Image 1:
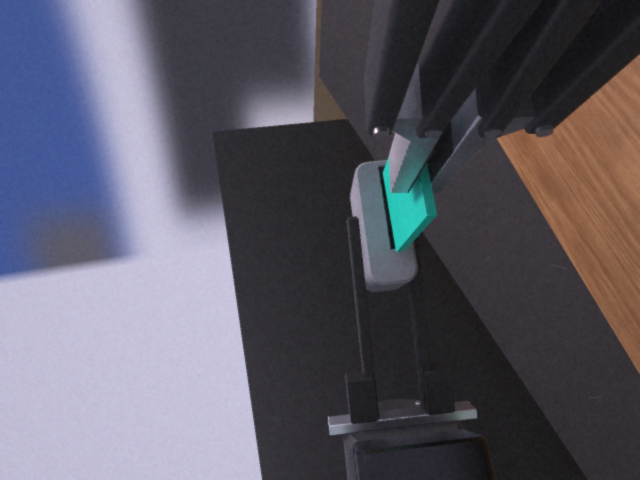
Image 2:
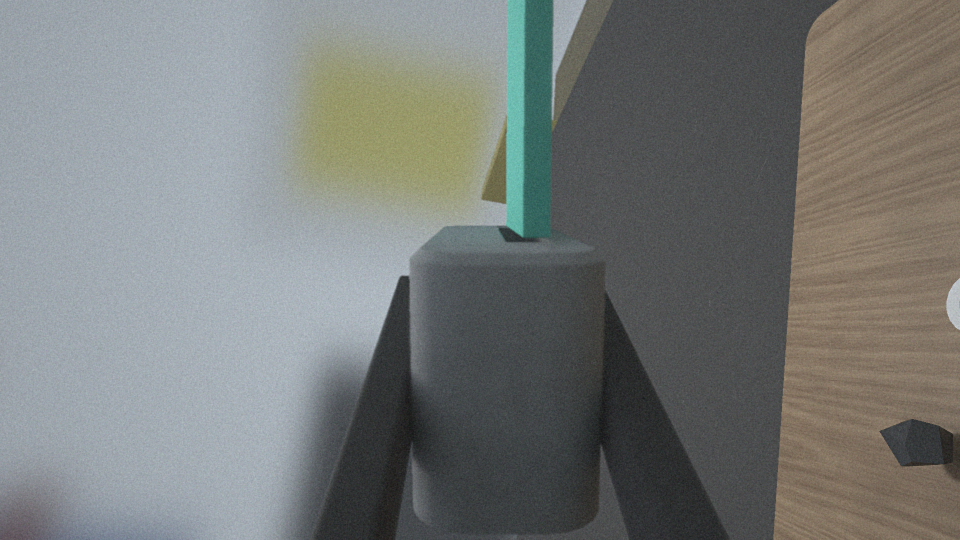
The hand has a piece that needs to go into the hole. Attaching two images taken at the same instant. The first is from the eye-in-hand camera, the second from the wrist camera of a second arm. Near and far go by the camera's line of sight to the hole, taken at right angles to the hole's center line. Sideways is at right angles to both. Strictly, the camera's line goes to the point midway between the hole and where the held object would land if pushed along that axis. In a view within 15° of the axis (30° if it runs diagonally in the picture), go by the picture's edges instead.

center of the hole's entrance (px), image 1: (390, 206)
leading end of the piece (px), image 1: (393, 211)
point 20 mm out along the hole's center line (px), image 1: (397, 193)
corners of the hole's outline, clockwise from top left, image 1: (378, 166), (389, 165), (403, 247), (391, 249)
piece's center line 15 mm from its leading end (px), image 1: (398, 202)
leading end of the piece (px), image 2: (523, 230)
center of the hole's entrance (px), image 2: (518, 232)
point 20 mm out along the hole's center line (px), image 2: (519, 132)
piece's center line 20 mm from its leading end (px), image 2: (524, 128)
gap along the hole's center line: 0.5 mm
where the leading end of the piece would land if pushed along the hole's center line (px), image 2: (523, 233)
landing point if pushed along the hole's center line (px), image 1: (392, 211)

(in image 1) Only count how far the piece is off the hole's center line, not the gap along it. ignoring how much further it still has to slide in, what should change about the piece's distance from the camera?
make it farther

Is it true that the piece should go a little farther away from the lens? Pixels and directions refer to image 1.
Yes

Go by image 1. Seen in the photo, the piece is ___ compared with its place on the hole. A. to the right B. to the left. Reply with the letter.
A

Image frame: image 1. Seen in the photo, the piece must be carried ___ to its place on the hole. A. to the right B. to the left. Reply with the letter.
B

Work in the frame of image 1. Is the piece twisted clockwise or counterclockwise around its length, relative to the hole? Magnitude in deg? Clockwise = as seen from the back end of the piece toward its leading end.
1° counterclockwise

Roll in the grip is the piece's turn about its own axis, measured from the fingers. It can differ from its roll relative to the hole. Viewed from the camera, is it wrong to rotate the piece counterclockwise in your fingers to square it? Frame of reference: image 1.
Yes

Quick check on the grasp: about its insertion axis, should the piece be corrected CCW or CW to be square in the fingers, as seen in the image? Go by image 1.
CW

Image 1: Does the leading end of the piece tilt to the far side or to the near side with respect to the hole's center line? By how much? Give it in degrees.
1° to the near side

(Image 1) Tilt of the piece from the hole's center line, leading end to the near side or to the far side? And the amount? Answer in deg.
1° to the near side

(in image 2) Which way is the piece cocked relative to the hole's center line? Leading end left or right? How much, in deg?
0°
